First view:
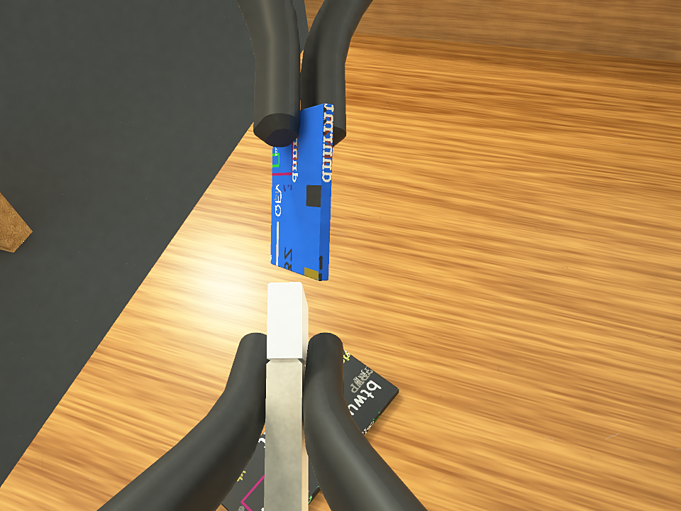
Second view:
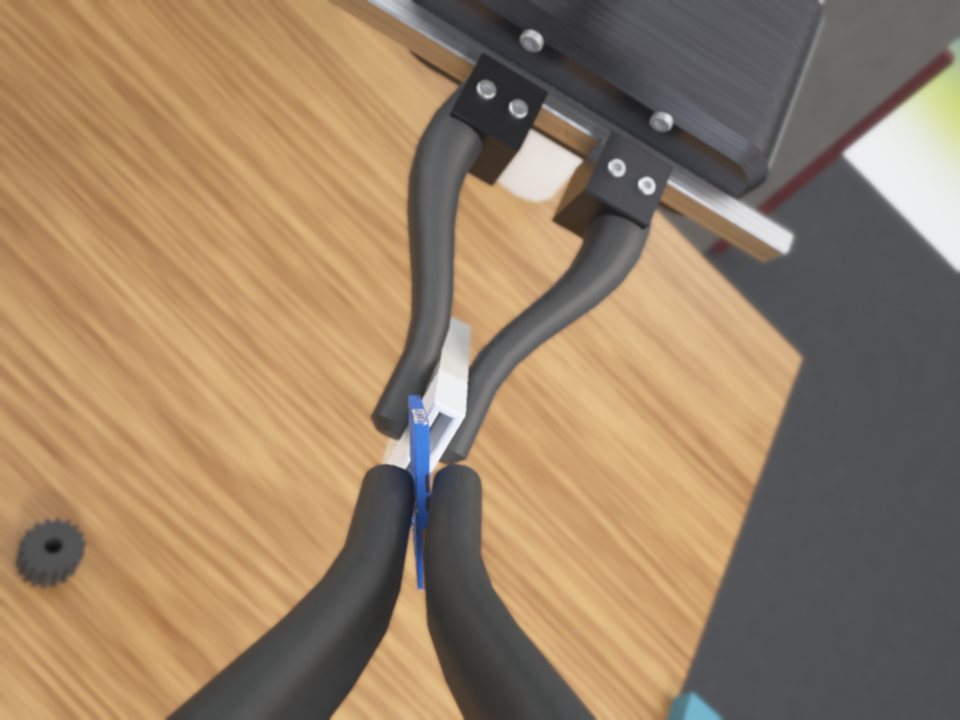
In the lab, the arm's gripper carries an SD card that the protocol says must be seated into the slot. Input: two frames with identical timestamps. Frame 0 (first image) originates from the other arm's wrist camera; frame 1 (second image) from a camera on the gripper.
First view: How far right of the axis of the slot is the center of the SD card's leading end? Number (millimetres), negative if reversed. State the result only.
+1
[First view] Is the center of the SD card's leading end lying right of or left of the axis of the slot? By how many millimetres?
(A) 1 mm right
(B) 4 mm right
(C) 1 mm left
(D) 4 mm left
A
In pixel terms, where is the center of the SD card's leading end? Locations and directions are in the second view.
(415, 460)
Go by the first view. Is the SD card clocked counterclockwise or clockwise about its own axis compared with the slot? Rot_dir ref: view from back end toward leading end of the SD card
counterclockwise
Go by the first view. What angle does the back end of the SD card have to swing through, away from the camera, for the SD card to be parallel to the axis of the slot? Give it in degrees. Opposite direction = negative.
+21
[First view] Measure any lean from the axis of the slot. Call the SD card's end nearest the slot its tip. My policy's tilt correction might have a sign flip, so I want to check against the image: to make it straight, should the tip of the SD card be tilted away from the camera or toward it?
The tip should be tilted toward the camera.
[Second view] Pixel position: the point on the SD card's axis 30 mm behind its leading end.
(422, 503)
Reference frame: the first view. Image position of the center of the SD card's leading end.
(296, 271)
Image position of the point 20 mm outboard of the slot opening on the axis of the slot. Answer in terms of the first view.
(291, 205)
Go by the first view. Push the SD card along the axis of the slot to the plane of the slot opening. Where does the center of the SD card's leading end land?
(296, 291)
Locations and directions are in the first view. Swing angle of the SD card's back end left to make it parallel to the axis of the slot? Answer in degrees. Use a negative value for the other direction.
+1
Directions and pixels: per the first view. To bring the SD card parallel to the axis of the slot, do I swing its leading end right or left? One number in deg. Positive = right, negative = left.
+1
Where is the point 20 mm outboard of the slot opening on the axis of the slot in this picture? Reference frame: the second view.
(405, 530)
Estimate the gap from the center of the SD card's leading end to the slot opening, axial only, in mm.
4 mm
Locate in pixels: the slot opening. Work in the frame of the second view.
(416, 466)
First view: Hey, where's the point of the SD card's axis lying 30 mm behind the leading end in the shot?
(300, 122)
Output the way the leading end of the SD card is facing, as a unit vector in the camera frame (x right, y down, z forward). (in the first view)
[-0.03, 0.99, 0.12]
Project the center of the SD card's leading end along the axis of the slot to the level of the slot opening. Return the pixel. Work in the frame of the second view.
(417, 448)
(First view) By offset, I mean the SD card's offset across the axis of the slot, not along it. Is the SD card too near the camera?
Yes
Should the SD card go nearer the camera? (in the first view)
No
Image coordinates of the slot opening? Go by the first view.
(290, 295)
